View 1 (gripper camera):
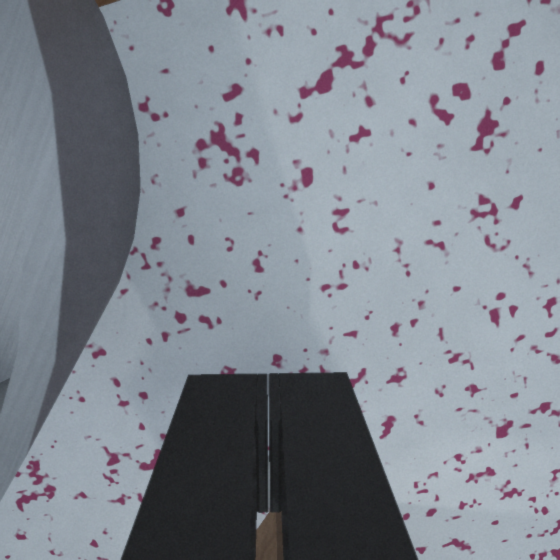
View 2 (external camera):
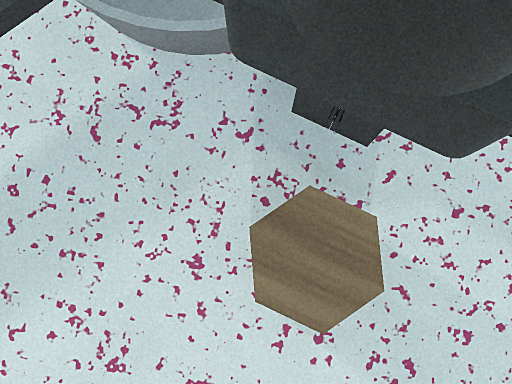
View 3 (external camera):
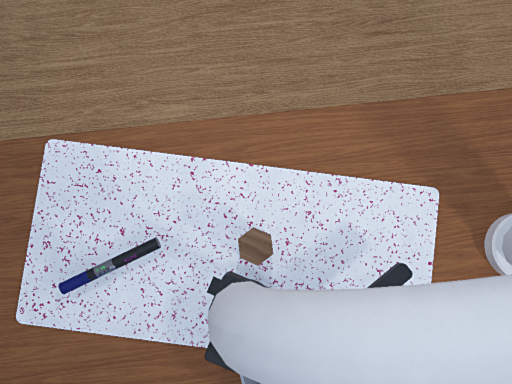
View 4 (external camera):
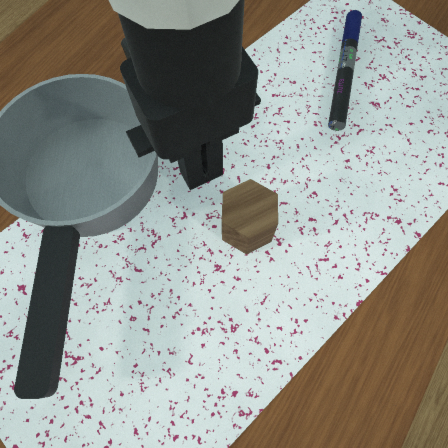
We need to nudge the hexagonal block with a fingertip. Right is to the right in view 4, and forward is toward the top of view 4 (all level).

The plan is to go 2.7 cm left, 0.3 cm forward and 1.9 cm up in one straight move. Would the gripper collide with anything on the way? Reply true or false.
true
